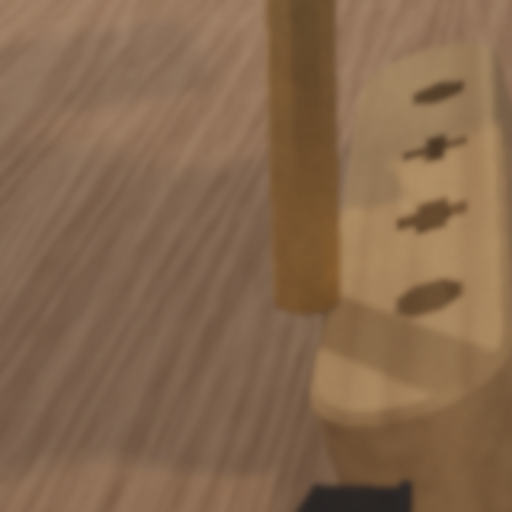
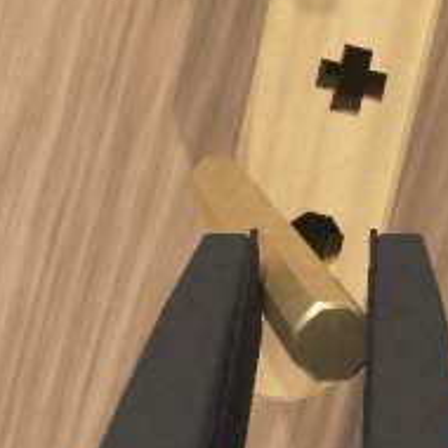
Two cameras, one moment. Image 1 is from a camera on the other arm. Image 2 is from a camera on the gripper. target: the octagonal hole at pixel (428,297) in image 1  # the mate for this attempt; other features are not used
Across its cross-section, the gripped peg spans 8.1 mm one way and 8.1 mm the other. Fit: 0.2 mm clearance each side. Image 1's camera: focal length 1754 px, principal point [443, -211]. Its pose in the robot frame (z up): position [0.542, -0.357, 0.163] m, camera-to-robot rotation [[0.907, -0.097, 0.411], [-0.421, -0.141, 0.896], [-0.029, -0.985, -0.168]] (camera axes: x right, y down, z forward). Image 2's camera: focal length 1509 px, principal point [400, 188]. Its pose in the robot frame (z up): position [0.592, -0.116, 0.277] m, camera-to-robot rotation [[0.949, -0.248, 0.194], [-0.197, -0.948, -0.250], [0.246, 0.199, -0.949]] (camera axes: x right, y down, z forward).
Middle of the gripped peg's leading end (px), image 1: [306, 301]
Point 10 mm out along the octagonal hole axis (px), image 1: [404, 221]

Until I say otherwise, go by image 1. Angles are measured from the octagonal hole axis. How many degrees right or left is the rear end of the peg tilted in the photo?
15° right.
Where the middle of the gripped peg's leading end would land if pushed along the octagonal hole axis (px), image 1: [309, 310]

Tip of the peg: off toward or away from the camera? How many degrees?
Away, 3°

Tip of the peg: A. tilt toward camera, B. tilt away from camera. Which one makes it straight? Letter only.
A

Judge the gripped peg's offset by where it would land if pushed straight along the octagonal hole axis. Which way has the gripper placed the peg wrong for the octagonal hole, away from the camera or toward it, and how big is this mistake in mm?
Away from the camera, 8 mm.
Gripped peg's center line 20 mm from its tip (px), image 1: [303, 147]
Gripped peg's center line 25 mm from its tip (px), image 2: [246, 223]
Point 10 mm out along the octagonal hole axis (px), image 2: [309, 254]
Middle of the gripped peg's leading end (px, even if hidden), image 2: [217, 183]
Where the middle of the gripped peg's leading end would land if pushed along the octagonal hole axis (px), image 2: [218, 182]
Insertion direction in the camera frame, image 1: [0.28, 0.95, 0.16]
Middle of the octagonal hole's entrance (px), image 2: [313, 241]

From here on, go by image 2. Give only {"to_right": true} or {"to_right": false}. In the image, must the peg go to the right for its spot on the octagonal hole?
{"to_right": true}

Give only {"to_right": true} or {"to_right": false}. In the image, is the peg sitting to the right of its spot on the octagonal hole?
{"to_right": false}
